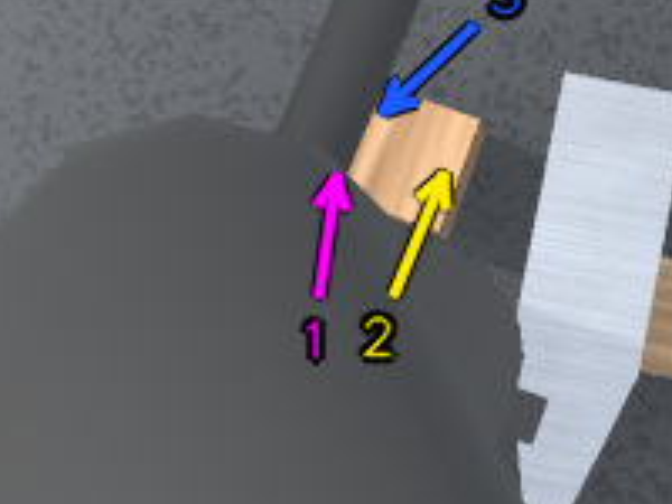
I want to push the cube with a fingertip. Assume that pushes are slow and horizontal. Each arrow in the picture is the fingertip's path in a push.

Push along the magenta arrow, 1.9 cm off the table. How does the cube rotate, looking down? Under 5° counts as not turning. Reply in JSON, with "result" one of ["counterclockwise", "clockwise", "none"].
{"result": "clockwise"}

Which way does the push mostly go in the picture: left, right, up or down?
up

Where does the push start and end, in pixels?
From [319, 294] to [336, 178]
